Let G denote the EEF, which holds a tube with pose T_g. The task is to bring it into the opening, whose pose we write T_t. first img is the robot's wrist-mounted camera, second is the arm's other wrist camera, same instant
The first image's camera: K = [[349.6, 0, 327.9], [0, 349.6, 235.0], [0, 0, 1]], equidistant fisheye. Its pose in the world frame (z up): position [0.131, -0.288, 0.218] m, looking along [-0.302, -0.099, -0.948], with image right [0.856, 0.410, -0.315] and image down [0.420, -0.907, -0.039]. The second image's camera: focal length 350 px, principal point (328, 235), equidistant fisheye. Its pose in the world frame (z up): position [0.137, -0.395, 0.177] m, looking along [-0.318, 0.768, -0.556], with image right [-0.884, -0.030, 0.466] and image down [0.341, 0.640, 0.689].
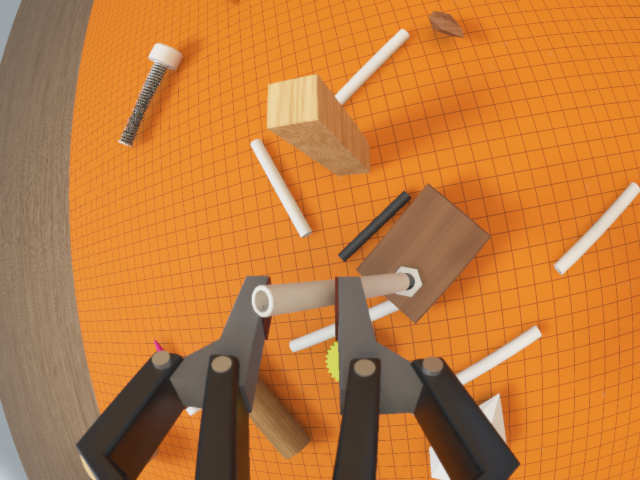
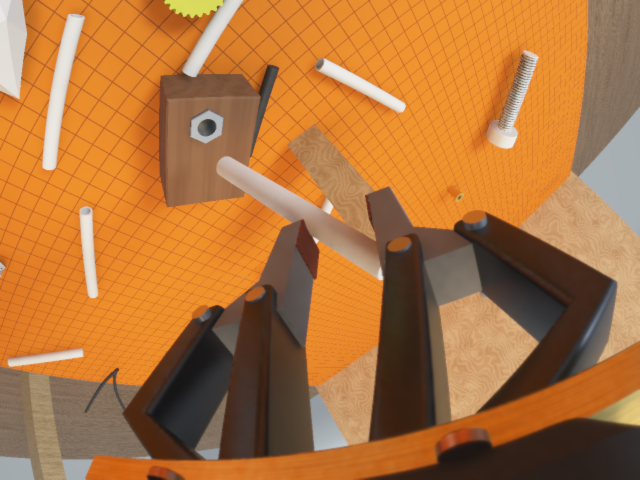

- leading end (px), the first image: (401, 281)
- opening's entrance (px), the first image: (406, 281)
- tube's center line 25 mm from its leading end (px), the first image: (371, 286)
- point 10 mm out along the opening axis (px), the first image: (404, 283)
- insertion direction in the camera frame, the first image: [0.31, 0.04, 0.95]
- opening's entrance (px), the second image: (207, 127)
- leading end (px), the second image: (225, 166)
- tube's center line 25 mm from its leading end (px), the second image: (261, 188)
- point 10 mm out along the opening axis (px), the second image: (211, 138)
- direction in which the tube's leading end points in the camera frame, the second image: [-0.72, -0.45, 0.53]
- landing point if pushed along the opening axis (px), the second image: (209, 131)
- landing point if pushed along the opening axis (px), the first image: (407, 276)
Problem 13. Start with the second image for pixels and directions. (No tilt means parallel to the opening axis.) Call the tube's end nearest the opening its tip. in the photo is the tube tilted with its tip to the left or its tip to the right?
left
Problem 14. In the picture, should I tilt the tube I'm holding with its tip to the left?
No
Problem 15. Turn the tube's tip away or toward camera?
toward
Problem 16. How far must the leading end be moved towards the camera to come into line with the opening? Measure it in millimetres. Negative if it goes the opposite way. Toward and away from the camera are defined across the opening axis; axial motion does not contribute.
2.6
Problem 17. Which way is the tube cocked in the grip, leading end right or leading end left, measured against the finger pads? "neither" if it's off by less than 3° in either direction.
left
